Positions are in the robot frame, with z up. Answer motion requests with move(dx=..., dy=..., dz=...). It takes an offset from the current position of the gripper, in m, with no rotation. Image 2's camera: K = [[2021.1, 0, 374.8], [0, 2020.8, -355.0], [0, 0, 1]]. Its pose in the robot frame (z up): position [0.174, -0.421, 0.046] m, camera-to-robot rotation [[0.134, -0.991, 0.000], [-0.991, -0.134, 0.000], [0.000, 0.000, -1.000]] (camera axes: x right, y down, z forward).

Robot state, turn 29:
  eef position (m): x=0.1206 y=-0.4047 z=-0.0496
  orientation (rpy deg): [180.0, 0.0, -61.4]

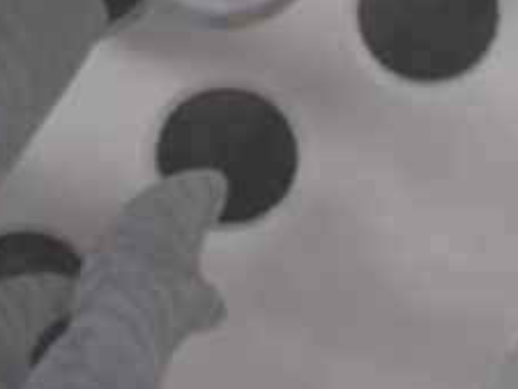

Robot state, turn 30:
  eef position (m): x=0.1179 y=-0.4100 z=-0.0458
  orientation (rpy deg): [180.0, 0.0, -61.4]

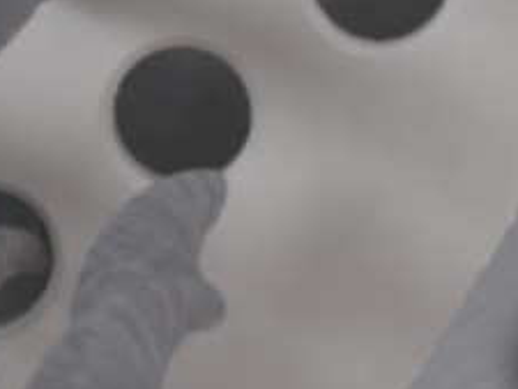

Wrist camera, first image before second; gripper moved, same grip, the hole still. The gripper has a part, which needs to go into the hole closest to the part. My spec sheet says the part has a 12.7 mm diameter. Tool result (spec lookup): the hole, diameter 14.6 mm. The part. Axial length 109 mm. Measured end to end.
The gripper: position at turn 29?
x=0.1206 y=-0.4047 z=-0.0496
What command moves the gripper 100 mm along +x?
move(dx=0.1000, dy=0.0000, dz=0.0000)
